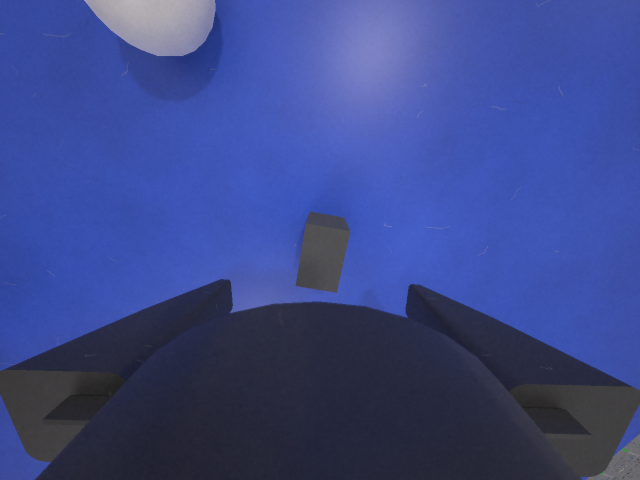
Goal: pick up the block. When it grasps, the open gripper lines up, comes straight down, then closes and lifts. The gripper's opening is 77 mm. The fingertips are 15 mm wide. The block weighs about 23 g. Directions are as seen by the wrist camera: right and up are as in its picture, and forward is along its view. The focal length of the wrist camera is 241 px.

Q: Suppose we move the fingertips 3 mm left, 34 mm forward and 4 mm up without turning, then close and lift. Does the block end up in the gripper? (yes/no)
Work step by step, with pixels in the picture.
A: Open fingertips: (248, 274) and (381, 277)
Their height above the table: 19 mm
Way in: clear.
The fingers overlap it by 15 mm from their tips.
Width at the pads: 22 mm
Once gripped, the pads press on it about 5° from head-on.
Weight: about 23 g
Center of mass: (322, 248), 15 mm horizontally from the middle of where it's gripped
The pads can hold that.
Answer: yes
